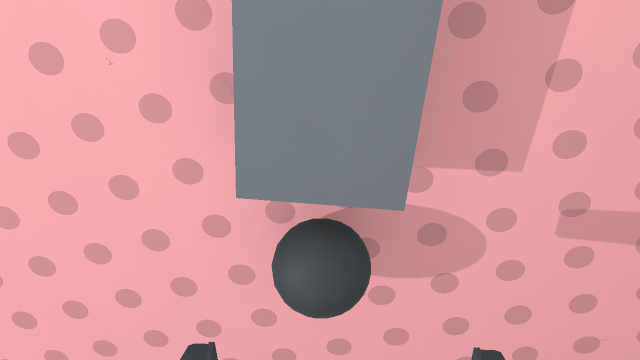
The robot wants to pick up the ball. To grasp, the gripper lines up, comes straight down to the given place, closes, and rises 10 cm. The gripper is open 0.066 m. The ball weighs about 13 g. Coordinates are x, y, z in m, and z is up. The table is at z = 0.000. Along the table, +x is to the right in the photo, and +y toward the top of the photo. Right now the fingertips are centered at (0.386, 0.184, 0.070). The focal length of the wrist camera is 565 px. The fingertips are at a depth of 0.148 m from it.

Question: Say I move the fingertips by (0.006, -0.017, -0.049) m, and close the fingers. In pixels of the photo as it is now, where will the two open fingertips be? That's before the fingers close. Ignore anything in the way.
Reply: (266, 275) and (455, 279)

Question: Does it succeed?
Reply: Yes

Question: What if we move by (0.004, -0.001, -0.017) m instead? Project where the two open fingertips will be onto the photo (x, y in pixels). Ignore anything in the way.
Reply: (244, 308) and (474, 313)
